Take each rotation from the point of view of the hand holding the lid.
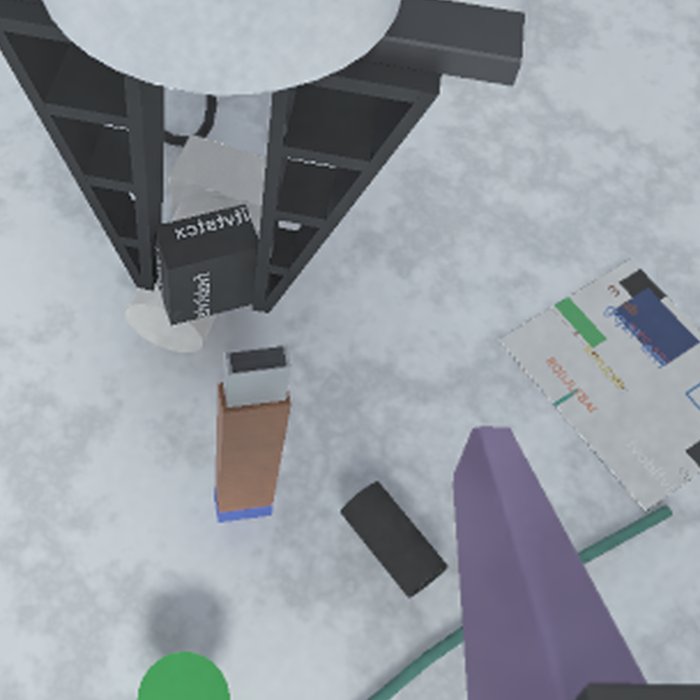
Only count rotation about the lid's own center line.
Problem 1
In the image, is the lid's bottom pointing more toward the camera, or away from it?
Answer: away
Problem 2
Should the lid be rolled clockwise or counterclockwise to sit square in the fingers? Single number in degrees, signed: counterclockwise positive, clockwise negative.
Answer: -29
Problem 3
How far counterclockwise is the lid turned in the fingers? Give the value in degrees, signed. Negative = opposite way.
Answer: 29
